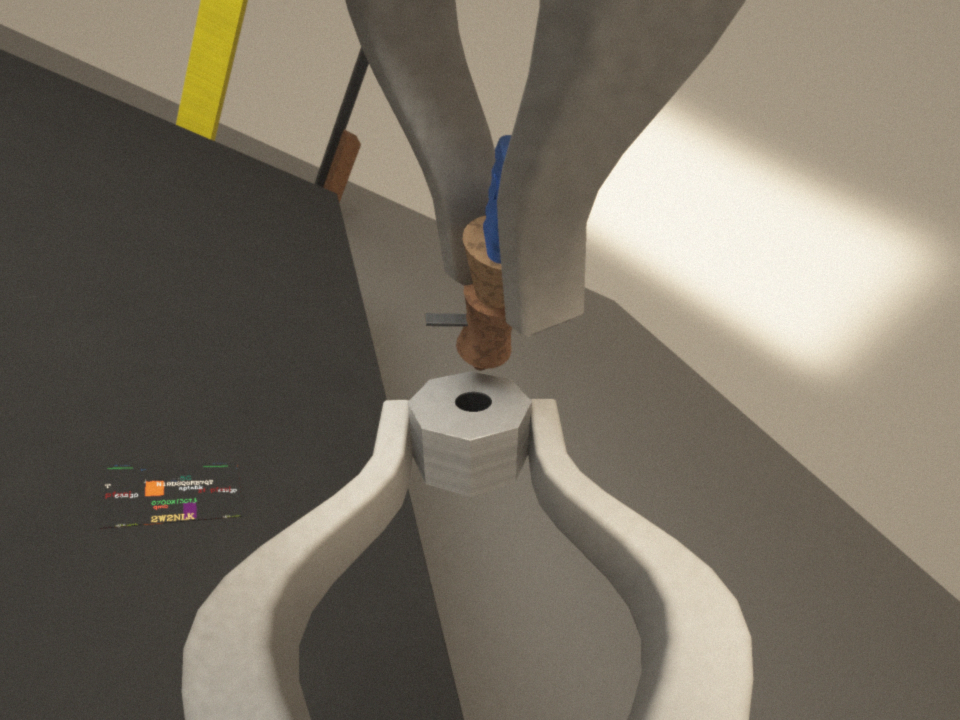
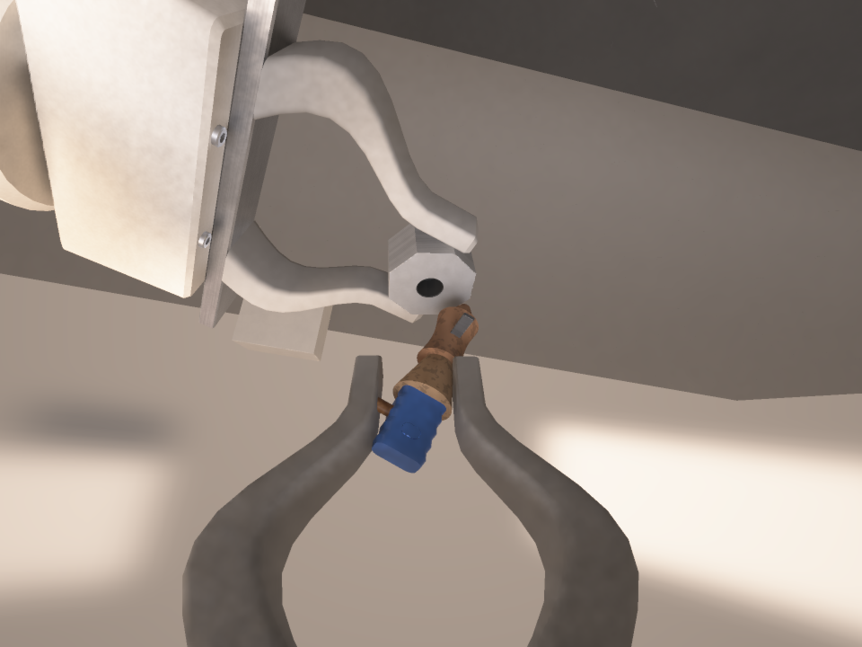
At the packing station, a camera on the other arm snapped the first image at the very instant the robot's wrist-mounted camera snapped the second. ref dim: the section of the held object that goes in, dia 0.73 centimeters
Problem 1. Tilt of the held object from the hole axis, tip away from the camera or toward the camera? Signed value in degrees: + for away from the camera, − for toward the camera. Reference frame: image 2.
10
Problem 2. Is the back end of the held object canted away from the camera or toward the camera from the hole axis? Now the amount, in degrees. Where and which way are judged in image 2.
10° toward
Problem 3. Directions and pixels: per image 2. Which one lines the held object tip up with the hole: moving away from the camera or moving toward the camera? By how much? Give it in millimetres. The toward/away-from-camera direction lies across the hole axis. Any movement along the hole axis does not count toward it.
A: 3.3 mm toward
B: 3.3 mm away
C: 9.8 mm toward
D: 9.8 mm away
C
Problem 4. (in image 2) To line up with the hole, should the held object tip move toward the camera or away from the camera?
toward
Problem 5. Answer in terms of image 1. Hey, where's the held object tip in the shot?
(479, 365)
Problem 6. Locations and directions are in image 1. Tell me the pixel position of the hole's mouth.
(473, 401)
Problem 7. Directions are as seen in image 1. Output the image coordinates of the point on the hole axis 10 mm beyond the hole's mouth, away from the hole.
(473, 364)
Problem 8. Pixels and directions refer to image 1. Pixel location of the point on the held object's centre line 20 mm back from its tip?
(491, 313)
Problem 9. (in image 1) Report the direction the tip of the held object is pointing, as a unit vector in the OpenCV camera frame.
[-0.13, 0.60, 0.79]
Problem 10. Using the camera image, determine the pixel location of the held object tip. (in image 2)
(464, 307)
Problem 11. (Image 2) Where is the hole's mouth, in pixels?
(429, 288)
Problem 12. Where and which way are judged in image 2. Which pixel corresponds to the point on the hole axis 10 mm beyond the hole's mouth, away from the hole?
(432, 311)
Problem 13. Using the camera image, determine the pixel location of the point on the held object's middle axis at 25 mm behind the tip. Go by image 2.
(440, 361)
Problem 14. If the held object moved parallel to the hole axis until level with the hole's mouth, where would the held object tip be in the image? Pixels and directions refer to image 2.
(464, 303)
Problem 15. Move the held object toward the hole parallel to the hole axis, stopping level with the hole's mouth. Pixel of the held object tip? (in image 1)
(479, 372)
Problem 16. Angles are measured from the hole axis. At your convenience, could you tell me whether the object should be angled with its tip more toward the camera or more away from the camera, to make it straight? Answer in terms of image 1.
Toward
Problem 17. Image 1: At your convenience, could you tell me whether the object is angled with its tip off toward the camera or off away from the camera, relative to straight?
Away
